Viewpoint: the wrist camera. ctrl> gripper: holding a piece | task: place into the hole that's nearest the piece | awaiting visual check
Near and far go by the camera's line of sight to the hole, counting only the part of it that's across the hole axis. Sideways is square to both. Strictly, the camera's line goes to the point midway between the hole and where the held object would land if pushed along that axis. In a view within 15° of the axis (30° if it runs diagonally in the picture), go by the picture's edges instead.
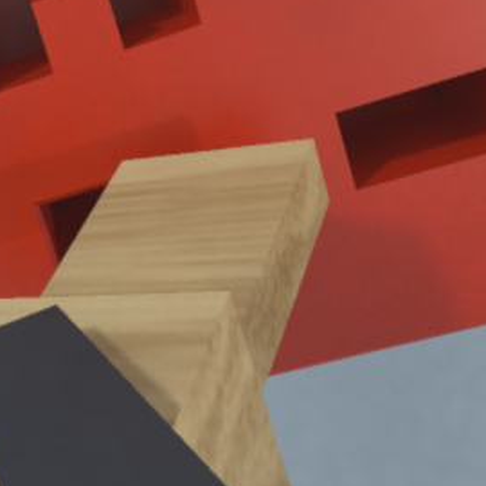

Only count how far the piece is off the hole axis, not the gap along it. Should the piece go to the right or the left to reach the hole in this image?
The left
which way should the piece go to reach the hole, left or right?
left
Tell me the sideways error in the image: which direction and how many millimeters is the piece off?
Right, 14 mm
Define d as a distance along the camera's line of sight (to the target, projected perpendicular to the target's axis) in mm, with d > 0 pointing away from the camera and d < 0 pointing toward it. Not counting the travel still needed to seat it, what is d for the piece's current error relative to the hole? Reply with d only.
-2
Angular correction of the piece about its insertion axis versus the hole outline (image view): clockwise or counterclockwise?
counterclockwise
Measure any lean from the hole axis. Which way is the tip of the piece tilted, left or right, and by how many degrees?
Right, 29 degrees
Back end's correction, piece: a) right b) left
a
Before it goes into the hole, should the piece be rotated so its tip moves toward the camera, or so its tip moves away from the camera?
It should be rotated so its tip moves away from the camera.
